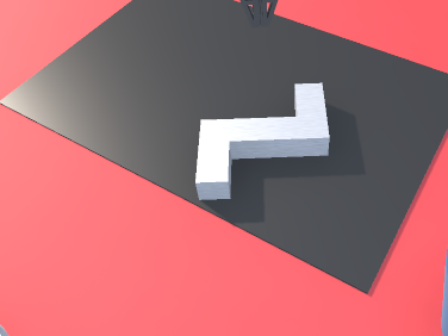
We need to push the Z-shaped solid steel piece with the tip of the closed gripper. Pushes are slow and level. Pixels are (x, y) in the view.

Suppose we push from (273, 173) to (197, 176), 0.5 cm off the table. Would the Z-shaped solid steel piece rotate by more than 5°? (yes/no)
yes
